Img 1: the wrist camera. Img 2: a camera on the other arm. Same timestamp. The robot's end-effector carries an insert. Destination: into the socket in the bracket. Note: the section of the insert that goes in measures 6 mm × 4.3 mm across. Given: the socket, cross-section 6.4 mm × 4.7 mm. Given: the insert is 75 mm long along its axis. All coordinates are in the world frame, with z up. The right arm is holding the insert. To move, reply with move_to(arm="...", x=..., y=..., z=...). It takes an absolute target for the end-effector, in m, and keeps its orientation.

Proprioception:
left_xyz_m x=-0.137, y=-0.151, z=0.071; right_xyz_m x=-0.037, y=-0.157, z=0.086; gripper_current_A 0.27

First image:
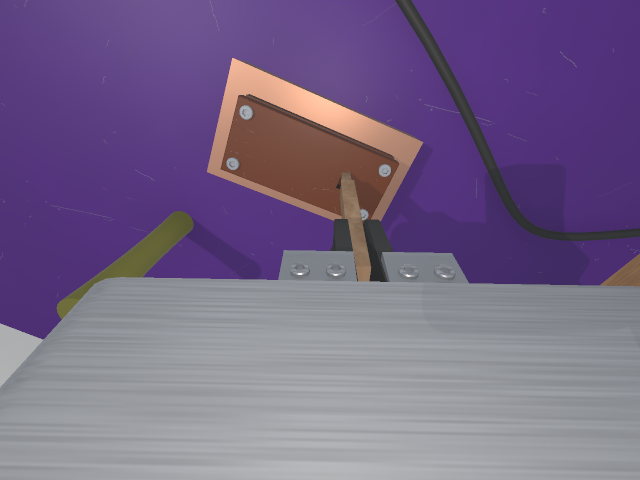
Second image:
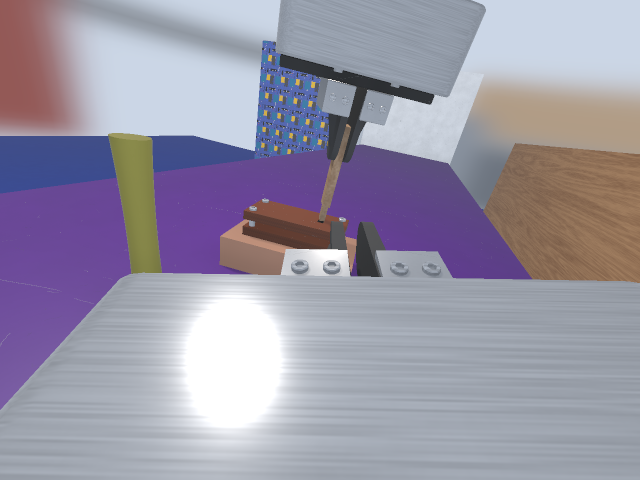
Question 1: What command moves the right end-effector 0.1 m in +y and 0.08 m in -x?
move_to(arm="right", x=-0.117, y=-0.057, z=0.086)

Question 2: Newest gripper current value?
0.27 A
